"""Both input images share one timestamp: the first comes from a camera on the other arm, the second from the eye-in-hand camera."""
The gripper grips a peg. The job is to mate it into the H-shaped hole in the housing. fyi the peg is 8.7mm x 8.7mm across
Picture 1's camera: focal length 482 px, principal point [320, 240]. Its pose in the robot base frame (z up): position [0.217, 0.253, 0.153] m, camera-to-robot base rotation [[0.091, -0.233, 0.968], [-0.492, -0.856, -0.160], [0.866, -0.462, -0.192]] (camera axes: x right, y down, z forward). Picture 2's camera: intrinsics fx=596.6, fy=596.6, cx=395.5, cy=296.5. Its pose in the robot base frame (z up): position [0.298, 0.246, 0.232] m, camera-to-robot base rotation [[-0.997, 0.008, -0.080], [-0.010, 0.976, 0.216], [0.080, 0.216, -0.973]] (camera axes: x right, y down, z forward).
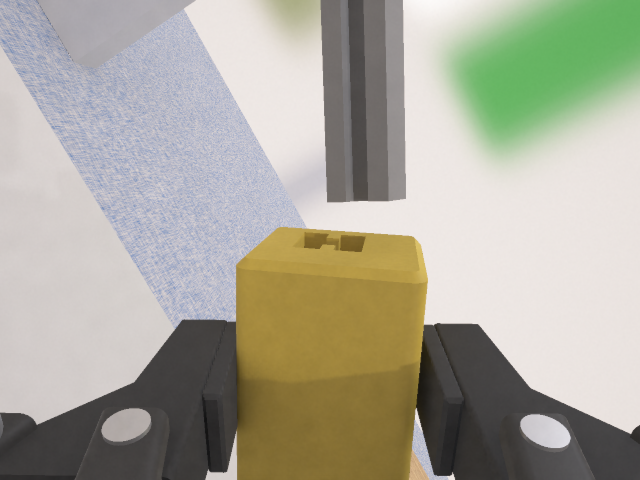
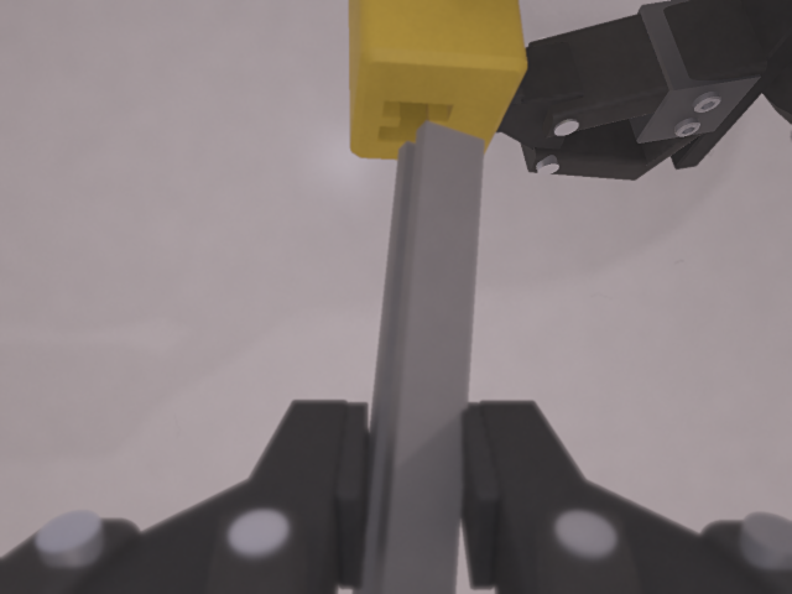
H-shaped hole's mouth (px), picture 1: [330, 241]
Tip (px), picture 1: [367, 200]
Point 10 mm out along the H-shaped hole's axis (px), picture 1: [333, 175]
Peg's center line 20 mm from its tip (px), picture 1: [364, 54]
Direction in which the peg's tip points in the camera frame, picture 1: [0.03, 0.99, 0.11]
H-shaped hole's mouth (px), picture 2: [413, 124]
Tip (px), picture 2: [440, 144]
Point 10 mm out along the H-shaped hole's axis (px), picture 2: [416, 183]
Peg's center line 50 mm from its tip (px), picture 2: [407, 532]
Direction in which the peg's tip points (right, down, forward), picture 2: [0.10, -0.96, 0.26]
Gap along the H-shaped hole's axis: 6.9 mm
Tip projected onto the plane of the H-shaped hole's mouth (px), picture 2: [437, 102]
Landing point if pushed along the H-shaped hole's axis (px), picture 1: [364, 248]

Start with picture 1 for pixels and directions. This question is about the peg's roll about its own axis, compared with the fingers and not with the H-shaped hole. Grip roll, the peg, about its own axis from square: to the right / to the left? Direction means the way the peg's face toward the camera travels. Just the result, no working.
Left

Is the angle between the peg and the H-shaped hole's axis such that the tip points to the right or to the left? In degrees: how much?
Right, 5°

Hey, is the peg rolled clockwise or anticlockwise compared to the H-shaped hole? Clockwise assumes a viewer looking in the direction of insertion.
Clockwise

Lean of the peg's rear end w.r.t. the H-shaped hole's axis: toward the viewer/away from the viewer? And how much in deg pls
Away, 7°

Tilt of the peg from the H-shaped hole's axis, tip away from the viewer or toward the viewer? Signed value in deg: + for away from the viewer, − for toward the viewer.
-7

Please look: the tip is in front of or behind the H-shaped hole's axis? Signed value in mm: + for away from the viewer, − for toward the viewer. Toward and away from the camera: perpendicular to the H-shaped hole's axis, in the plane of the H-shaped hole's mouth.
-3.0

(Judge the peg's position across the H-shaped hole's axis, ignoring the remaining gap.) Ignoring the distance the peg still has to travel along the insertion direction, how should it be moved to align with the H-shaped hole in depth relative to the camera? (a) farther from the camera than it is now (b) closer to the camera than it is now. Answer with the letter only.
a

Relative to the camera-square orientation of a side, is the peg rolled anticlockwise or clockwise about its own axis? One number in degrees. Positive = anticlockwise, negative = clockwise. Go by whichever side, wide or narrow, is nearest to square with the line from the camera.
-19

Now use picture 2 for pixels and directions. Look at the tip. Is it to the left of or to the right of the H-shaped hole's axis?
Right

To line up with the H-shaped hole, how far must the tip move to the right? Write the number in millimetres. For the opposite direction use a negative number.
-3.6
